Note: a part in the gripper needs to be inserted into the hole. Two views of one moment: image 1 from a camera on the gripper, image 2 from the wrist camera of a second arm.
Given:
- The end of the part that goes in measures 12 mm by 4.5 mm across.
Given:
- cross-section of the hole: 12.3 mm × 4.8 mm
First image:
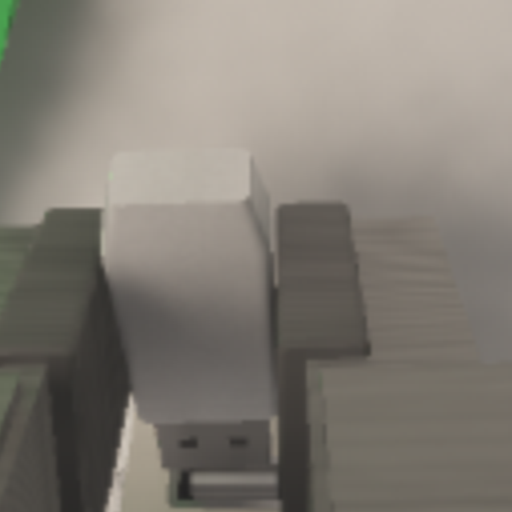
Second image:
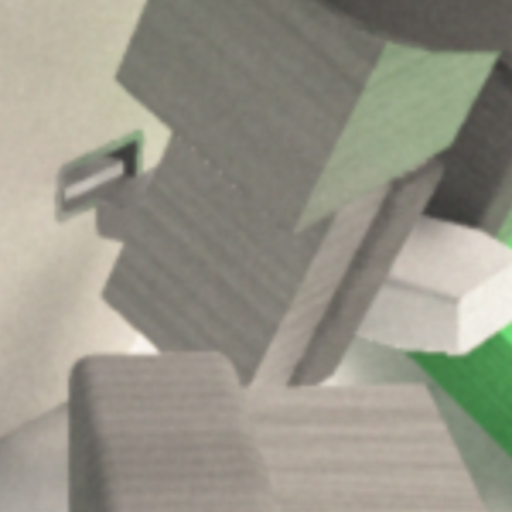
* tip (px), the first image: [217, 451]
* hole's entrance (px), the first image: [233, 482]
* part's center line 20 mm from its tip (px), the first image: [203, 348]
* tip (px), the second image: [130, 197]
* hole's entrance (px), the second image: [99, 176]
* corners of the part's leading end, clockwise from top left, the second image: [92, 197], [165, 158], [167, 196], [95, 236]
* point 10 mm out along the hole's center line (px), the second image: [172, 205]
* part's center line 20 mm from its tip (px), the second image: [280, 241]
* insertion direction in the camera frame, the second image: [-0.73, -0.34, 0.59]
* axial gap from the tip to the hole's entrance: 3 mm
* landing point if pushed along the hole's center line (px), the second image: [109, 188]
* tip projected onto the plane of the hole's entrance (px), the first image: [219, 466]

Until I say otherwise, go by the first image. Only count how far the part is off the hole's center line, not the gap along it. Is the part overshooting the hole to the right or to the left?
left

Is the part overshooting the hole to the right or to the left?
left

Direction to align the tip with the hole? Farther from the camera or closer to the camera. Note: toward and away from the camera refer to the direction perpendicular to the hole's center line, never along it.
closer

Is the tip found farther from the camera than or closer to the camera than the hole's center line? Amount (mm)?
2 mm farther

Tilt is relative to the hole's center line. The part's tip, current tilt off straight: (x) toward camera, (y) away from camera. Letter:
y
